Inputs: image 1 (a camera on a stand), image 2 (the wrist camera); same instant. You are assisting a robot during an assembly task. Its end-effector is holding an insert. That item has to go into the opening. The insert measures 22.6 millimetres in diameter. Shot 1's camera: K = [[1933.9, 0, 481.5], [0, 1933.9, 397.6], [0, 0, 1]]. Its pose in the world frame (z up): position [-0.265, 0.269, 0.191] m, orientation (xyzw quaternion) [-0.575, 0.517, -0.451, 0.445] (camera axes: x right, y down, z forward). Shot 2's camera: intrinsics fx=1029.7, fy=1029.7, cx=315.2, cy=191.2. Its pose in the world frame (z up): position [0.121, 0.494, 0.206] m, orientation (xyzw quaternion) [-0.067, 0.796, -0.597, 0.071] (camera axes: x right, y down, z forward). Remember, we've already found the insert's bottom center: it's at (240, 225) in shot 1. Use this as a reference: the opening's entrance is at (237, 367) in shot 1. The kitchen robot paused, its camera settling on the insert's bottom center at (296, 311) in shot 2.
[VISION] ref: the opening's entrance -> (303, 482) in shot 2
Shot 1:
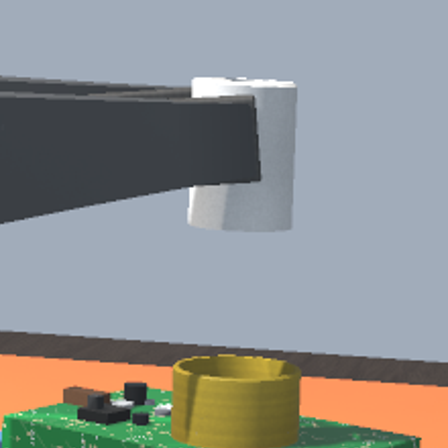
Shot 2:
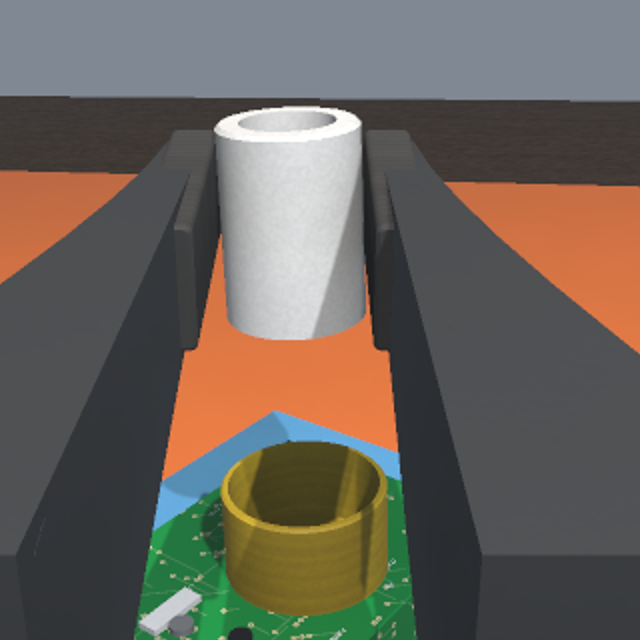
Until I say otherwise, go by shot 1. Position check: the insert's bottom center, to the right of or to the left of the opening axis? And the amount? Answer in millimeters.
0.4 mm left
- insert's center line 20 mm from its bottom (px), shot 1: (243, 134)
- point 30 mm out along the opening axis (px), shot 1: (242, 233)
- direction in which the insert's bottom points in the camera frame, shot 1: [-0.06, 0.98, 0.19]
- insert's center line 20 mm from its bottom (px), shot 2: (291, 193)
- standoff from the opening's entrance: 31.6 mm
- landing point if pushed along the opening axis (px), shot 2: (303, 483)
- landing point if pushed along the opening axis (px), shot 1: (235, 367)
